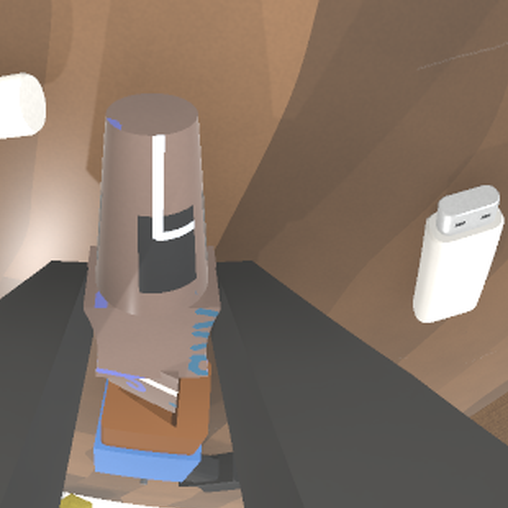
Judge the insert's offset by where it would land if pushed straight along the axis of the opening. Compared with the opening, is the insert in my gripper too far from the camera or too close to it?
It's too close to the camera.

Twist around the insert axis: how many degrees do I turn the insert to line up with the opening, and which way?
6.1°, clockwise

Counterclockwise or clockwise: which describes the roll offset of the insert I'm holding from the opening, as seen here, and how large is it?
Counterclockwise, 6.1°.

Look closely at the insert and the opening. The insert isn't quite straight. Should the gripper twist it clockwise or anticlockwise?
clockwise

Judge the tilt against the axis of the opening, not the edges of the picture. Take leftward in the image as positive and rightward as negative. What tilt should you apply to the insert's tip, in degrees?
5.8°

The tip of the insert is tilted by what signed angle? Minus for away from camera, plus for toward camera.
+3.1°

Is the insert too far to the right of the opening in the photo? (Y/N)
N

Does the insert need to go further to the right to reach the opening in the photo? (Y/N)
Y
